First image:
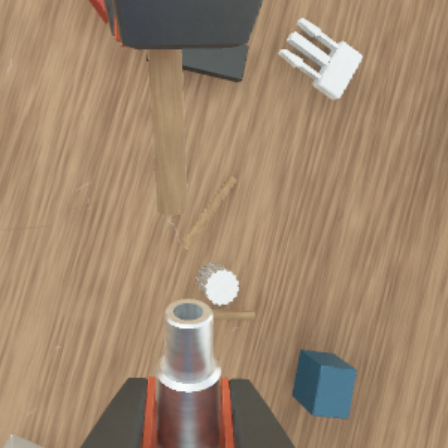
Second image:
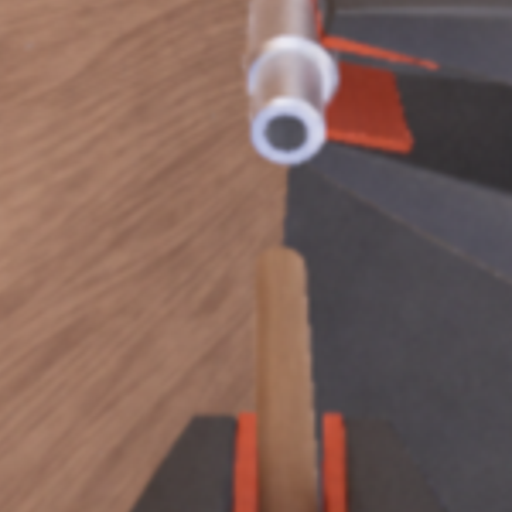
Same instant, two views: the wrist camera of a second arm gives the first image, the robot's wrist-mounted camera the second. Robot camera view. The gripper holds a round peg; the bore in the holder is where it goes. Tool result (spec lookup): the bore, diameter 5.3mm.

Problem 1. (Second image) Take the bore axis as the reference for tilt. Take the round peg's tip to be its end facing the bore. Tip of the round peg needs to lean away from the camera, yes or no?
Yes
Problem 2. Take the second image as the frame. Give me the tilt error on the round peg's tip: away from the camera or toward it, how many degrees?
Toward the camera, 3°
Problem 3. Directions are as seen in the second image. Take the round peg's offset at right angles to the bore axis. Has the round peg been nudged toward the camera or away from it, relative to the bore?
Away from it
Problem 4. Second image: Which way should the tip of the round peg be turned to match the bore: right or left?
Right
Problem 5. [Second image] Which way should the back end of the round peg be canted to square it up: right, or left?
It should be canted left.
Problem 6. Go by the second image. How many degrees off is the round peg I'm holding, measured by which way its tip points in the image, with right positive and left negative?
-4°
